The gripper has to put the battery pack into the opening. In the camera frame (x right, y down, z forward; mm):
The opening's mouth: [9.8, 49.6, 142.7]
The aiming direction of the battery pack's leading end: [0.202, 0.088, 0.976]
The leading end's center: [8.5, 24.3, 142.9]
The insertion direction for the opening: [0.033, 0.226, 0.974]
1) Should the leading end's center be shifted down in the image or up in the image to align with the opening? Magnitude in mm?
24.7 mm down
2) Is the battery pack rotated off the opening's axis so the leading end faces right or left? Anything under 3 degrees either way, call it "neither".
Right
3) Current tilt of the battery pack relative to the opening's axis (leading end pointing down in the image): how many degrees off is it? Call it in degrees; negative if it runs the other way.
-8
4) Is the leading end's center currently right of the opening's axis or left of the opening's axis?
Left
